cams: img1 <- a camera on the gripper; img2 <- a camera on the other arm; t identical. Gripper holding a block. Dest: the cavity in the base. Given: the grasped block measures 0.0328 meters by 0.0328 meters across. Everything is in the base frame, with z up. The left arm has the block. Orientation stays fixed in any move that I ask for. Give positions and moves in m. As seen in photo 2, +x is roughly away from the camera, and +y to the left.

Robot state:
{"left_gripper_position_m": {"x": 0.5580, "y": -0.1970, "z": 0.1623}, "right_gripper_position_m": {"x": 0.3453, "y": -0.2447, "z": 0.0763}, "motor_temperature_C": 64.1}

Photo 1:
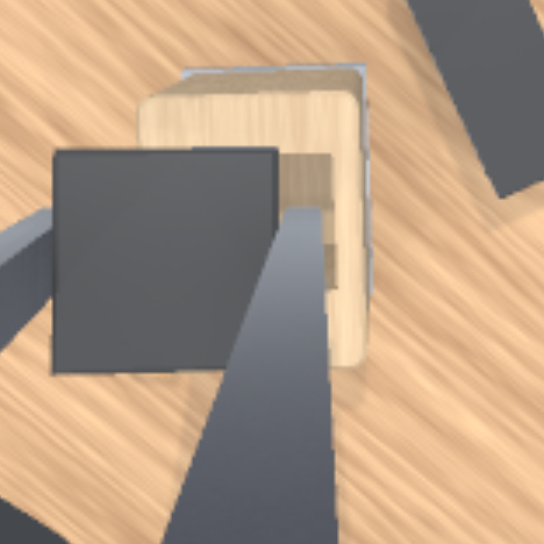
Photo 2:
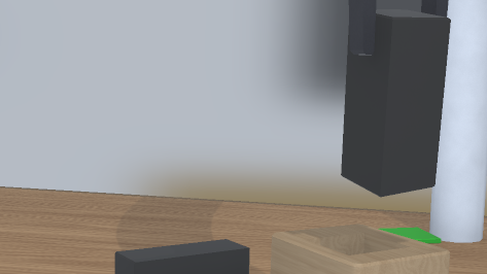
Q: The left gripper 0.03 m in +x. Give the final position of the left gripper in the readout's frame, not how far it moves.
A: {"x": 0.5880, "y": -0.1970, "z": 0.1623}
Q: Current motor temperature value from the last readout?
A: 64.1 C
